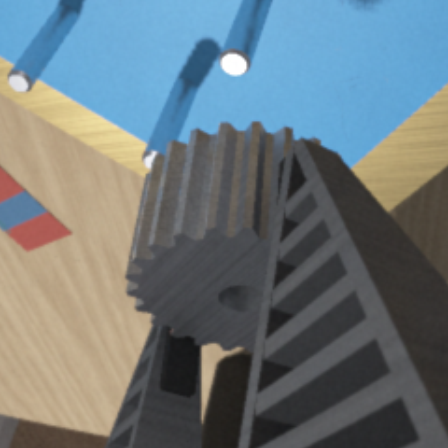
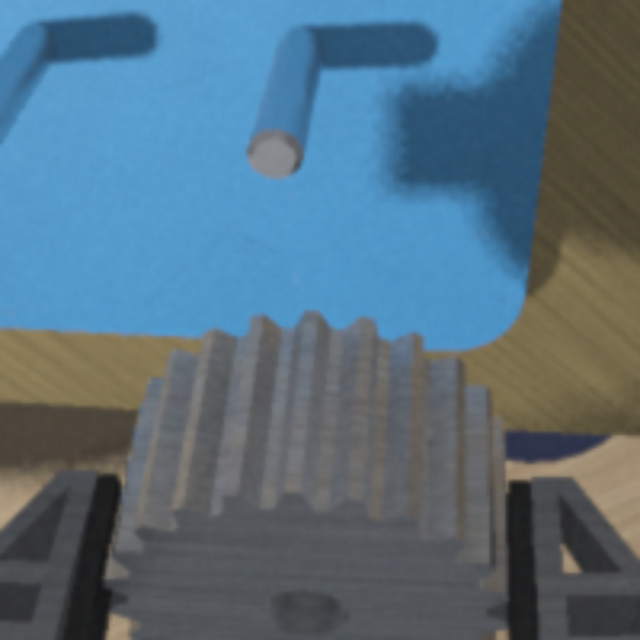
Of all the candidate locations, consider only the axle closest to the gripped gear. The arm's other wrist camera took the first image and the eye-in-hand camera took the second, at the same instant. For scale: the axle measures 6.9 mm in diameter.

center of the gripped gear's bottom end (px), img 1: [251, 198]
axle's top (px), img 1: [233, 64]
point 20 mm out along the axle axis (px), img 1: [211, 125]
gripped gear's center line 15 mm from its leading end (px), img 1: [245, 274]
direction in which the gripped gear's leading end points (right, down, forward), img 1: [0.02, -0.74, 0.67]
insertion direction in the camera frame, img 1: [0.14, -0.69, 0.71]
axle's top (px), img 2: [274, 157]
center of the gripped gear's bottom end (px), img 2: [321, 441]
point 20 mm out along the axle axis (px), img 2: [252, 251]
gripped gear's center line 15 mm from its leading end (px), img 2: [309, 571]
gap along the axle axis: 40.2 mm
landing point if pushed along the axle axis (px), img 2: [348, 217]
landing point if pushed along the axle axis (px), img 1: [288, 57]
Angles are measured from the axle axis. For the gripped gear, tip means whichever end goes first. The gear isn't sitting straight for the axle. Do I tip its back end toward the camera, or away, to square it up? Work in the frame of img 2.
Toward
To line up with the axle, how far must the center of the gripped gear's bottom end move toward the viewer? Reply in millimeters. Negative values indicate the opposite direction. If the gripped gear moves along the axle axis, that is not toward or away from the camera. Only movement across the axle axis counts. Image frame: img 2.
6.5
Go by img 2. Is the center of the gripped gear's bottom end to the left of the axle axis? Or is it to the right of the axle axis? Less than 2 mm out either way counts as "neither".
right
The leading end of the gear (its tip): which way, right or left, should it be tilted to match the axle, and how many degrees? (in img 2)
Right, 2°
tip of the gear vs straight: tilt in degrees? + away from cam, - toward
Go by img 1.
-2°
